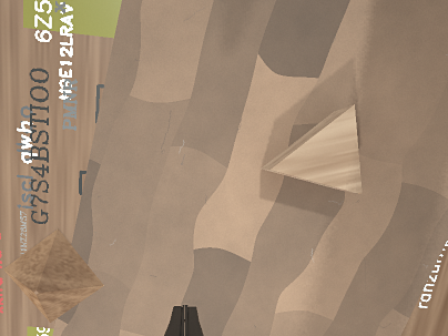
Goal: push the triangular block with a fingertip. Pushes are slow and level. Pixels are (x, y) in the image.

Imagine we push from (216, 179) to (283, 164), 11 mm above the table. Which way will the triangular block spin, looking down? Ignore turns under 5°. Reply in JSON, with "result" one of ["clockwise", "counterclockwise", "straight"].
{"result": "straight"}
